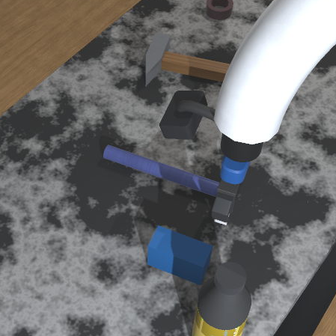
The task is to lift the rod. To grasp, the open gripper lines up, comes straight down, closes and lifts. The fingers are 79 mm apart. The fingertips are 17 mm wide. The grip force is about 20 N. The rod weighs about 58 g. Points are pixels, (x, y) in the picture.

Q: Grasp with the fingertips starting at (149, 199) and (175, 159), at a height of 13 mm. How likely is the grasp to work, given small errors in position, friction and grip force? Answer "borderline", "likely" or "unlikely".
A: borderline
